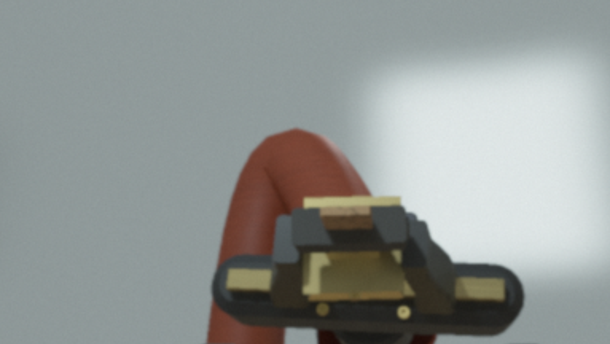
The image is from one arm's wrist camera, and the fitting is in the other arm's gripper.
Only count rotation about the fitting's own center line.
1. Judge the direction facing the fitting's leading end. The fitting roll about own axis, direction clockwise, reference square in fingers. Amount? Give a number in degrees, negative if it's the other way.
-4
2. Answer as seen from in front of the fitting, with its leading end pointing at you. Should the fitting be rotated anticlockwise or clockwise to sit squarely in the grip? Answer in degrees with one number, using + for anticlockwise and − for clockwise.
-4
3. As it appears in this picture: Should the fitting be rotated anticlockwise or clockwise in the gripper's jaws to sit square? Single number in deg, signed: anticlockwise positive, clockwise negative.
-4
